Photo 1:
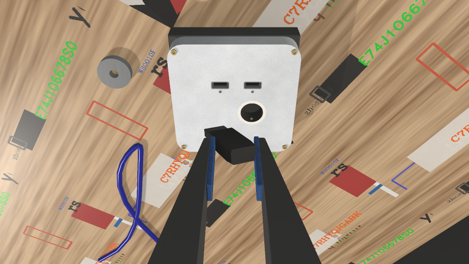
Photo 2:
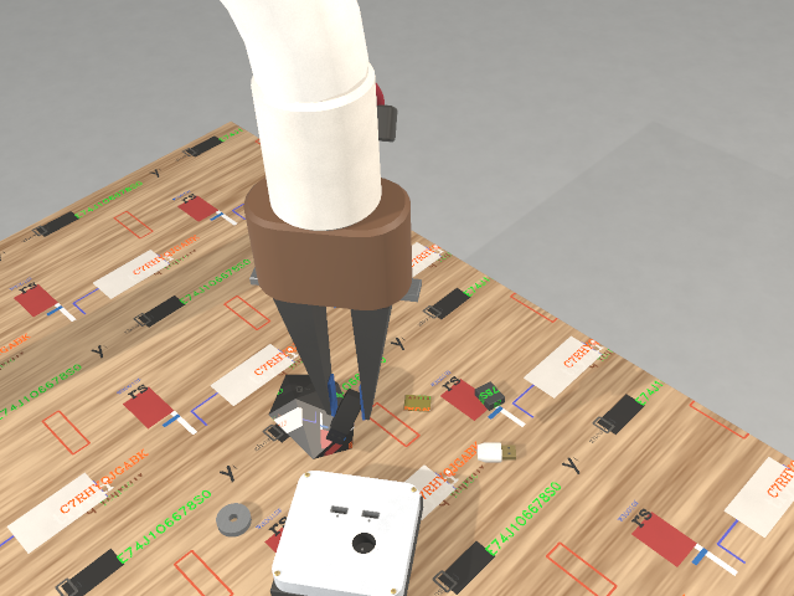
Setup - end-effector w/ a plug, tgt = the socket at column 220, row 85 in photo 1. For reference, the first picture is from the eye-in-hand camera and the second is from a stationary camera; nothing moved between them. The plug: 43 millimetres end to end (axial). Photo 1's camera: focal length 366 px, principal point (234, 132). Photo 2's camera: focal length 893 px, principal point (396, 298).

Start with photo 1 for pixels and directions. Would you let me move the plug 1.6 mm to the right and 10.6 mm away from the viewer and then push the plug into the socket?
Not yet. Swing the plug's back end 20° to the left and 21° away from the viewer, pivoting on its tip. Then make that move, and slide it straight in.

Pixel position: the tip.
(214, 130)

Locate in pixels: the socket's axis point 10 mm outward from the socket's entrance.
(219, 92)

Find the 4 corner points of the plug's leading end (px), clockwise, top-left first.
(203, 128), (223, 125), (224, 132), (204, 136)

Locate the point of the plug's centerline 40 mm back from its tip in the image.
(241, 152)

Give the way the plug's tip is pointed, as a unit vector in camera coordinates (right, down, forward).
[-0.37, -0.26, 0.89]

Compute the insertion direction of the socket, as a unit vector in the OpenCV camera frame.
[0.00, -0.59, 0.81]

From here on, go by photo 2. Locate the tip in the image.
(333, 440)

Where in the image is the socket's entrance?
(339, 510)

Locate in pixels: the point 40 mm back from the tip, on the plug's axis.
(354, 397)

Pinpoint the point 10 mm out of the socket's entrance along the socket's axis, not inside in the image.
(338, 502)

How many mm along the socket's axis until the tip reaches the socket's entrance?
72.4 mm

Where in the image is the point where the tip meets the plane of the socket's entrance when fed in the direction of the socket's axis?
(341, 498)

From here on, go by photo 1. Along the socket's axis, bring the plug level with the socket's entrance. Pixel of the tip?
(218, 72)

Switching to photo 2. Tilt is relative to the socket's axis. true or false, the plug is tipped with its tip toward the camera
true

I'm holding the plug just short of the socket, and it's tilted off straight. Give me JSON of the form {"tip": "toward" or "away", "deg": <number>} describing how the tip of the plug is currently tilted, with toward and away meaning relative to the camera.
{"tip": "toward", "deg": 11}
